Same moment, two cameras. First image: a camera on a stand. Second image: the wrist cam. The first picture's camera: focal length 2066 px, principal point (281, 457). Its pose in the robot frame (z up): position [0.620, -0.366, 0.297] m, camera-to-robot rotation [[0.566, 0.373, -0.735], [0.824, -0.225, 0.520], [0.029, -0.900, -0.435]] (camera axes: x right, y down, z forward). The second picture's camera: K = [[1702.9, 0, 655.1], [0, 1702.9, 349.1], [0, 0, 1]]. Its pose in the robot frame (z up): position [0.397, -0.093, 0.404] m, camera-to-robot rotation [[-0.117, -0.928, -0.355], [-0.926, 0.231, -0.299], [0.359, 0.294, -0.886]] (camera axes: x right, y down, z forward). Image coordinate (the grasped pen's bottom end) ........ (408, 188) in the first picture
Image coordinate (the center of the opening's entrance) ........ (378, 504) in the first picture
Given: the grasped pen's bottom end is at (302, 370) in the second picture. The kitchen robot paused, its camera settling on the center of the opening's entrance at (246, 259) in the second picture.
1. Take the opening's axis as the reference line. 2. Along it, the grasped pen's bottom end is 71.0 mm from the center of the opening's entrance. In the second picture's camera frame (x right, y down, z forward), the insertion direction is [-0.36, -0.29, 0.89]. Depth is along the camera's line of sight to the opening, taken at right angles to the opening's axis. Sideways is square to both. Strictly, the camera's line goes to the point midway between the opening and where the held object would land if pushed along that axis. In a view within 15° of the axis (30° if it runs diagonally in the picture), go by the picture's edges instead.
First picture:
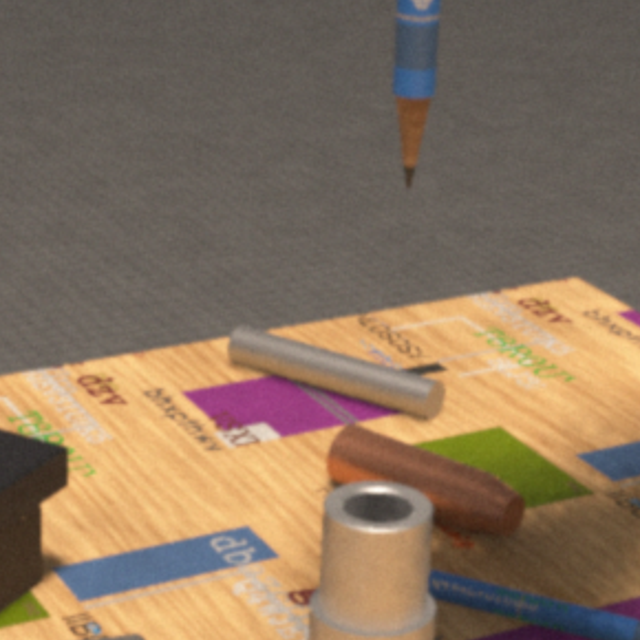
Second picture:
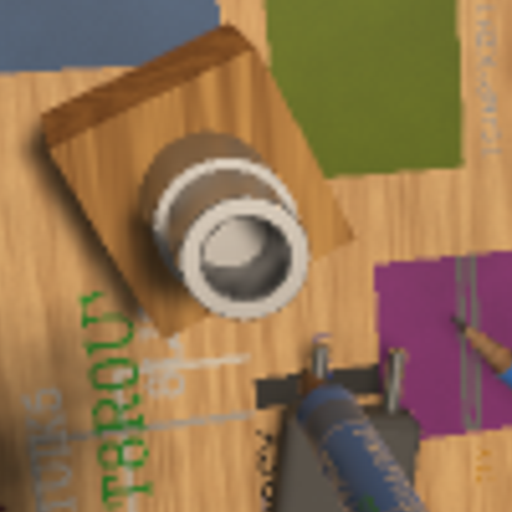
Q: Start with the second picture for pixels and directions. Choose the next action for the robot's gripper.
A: It's lined up and straight, so guide it straight in.
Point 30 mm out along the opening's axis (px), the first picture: (385, 376)
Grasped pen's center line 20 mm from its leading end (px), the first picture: (413, 90)
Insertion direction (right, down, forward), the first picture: [-0.03, 0.90, 0.43]
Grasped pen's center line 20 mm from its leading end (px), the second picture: (329, 415)
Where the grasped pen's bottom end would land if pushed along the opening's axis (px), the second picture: (234, 252)
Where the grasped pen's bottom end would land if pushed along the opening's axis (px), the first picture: (390, 506)
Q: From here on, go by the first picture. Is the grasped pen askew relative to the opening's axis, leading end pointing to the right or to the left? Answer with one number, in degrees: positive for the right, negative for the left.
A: 0
